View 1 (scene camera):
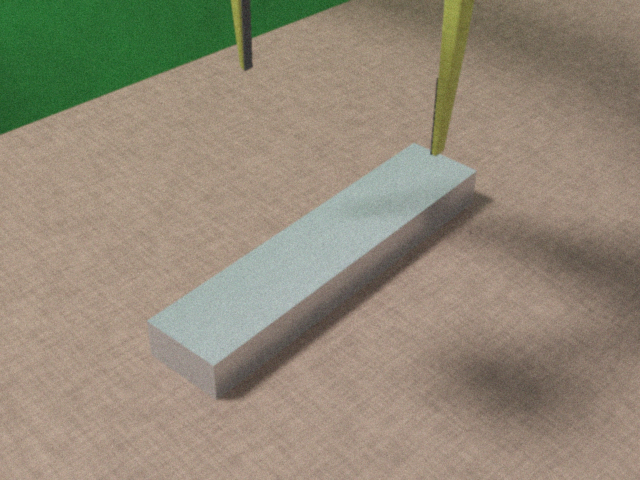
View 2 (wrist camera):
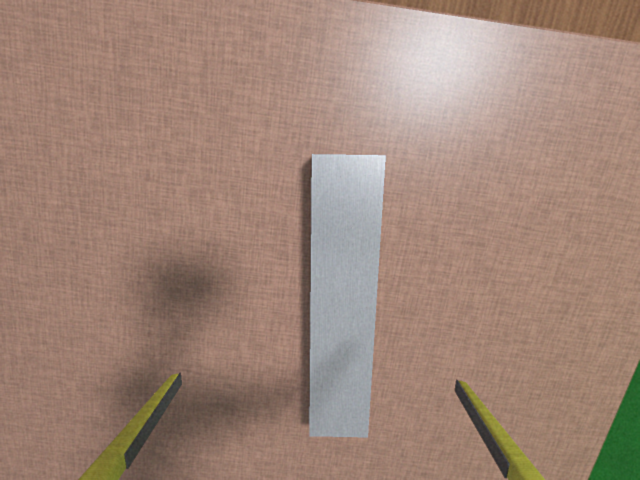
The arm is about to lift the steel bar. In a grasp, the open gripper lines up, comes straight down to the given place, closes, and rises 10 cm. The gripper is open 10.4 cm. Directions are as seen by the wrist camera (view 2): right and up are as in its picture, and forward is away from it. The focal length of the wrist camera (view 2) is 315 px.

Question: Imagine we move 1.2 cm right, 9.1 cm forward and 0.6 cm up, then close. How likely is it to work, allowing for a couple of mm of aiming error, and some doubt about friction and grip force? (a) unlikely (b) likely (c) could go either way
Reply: c
